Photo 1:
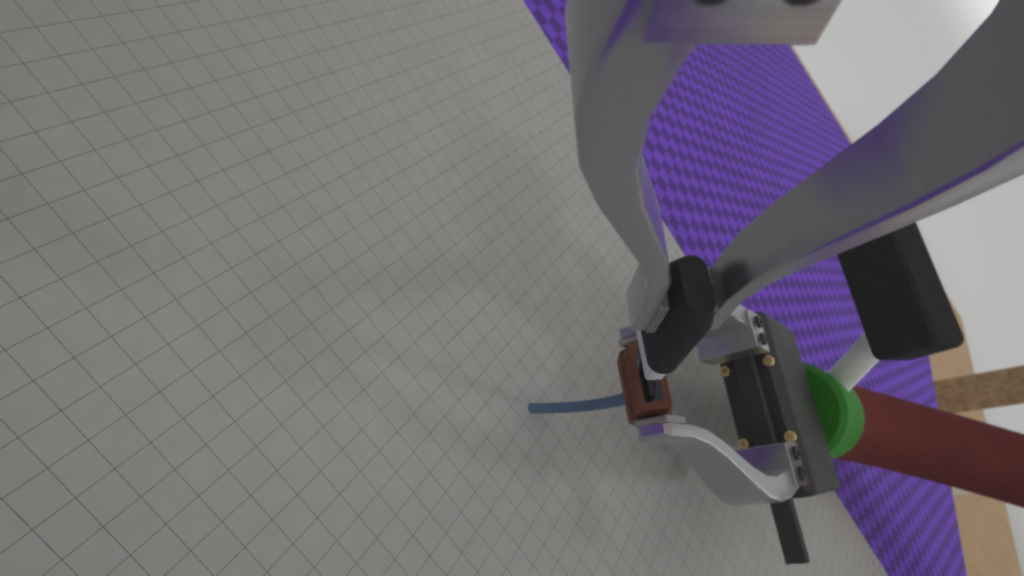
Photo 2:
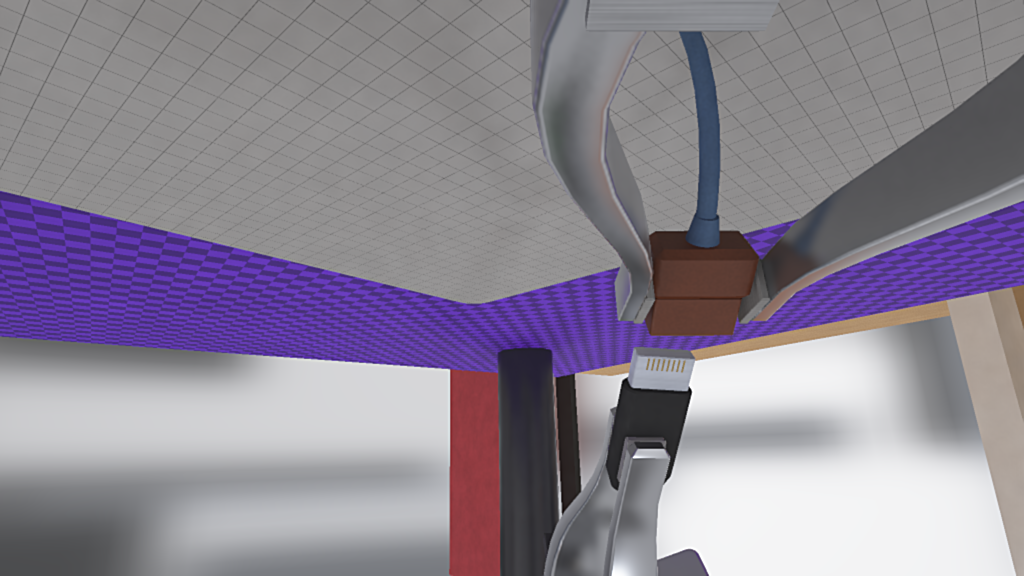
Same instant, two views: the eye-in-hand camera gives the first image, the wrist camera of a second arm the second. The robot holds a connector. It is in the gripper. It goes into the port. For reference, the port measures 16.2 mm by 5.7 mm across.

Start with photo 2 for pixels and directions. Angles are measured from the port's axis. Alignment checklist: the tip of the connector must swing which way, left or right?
left

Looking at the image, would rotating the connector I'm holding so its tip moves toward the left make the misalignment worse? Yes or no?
No

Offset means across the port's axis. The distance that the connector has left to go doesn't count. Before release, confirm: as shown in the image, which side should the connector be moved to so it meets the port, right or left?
Right

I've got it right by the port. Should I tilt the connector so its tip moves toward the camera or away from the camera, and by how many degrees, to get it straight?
Tip toward the camera, 10°
